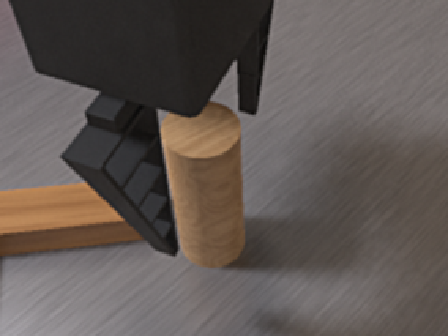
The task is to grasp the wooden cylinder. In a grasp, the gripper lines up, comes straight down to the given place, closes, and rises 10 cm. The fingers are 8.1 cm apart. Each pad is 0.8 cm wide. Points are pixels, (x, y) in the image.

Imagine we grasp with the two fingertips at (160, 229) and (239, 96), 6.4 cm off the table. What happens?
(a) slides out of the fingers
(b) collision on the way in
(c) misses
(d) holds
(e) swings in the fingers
d
